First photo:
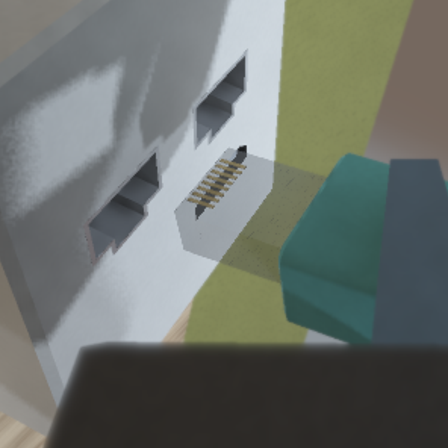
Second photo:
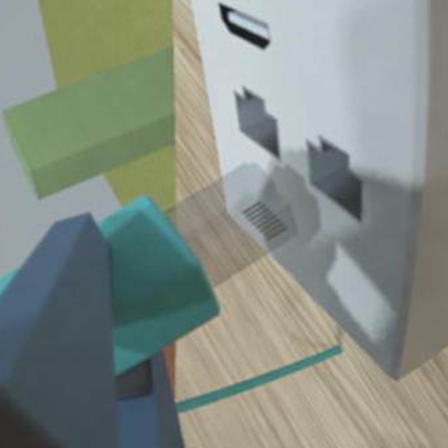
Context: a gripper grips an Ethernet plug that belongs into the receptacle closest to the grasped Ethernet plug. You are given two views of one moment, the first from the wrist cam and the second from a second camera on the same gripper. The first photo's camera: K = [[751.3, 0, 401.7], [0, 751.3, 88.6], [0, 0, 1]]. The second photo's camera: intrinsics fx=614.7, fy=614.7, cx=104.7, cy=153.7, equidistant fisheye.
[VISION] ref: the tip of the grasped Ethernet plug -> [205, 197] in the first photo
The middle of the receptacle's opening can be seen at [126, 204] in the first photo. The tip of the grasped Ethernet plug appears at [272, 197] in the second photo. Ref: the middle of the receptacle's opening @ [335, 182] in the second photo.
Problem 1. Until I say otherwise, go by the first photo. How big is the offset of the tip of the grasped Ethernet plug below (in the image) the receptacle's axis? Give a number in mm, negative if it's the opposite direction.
-5
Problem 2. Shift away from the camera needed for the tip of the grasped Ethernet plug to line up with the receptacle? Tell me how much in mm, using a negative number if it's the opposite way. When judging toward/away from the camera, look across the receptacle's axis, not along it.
-1
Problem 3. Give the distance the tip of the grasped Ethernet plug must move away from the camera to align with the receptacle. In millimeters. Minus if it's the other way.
-1
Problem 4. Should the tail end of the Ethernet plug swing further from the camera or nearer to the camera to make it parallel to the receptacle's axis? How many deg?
further, 8°
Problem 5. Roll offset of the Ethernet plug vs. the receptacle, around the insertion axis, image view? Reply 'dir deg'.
cw 3
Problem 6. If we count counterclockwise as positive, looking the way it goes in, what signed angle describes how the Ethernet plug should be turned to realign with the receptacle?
3°
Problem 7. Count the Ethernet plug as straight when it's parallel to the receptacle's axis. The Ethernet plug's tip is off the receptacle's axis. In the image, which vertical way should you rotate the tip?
Up
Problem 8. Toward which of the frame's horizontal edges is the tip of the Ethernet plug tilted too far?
Toward the bottom edge
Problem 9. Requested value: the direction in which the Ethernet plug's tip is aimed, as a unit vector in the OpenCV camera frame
[-0.93, -0.24, 0.27]
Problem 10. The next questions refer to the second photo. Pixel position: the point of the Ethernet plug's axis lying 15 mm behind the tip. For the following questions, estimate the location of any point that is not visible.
[184, 251]
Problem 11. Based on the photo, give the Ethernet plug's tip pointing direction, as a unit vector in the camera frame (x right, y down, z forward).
[0.86, -0.50, 0.08]
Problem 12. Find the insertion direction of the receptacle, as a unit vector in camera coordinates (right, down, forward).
[0.91, -0.37, 0.19]
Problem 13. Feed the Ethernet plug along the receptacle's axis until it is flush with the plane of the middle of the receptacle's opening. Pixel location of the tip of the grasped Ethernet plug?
[316, 175]
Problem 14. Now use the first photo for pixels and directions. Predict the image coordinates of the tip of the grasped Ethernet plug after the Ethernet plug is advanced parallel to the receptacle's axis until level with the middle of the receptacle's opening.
[149, 170]
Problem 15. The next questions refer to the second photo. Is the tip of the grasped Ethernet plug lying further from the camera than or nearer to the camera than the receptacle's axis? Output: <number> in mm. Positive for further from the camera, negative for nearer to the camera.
4
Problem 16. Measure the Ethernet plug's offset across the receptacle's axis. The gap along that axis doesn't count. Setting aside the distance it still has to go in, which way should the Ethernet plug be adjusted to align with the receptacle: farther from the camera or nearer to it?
Nearer
